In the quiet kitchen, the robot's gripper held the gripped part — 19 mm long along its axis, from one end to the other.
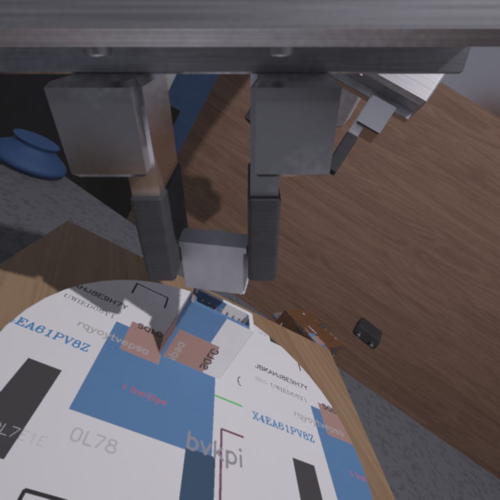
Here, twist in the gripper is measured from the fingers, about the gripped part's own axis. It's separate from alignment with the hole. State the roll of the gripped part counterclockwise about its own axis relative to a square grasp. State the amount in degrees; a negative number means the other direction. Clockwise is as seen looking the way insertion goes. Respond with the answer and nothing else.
-10
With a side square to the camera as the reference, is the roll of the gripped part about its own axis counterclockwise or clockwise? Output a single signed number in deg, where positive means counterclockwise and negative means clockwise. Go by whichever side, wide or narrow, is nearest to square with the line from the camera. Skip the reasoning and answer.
-18
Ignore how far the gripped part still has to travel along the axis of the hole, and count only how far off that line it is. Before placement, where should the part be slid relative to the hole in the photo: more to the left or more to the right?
It should be slid more to the right.
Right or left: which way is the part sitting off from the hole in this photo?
left
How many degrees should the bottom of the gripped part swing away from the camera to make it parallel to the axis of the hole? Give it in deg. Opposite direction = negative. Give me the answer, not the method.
-23
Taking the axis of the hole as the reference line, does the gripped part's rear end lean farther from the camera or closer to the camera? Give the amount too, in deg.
Closer, 23°
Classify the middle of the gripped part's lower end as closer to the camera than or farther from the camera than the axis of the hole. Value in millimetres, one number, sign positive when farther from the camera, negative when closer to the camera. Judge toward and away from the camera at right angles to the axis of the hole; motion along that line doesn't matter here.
+1.0
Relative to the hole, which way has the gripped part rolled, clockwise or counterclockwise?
Clockwise
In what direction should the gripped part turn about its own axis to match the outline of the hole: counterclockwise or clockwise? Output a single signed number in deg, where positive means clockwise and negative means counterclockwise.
-10
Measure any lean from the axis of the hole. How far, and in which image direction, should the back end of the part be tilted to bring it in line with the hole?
27° to the right
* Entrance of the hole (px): [223, 308]
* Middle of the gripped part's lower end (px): [217, 284]
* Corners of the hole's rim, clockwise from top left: [198, 289], [248, 314], [249, 326], [196, 301]
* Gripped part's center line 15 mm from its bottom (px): [214, 248]
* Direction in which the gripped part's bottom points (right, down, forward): [0.00, 0.82, 0.57]
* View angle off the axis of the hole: 62°
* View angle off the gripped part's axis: 49°
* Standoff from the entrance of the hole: 5.8 mm
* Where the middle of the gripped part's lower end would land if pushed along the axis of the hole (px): [209, 296]
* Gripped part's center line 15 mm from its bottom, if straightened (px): [239, 249]
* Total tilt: 35°
